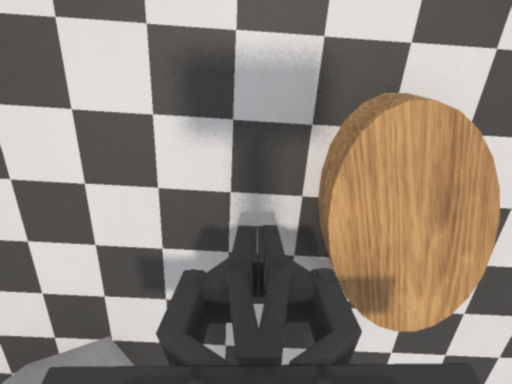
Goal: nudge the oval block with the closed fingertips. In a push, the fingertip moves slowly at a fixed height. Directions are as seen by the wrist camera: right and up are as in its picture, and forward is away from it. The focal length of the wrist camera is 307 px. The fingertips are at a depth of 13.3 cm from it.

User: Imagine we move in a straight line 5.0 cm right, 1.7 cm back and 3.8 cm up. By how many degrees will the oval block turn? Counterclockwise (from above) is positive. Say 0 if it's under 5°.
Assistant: -33
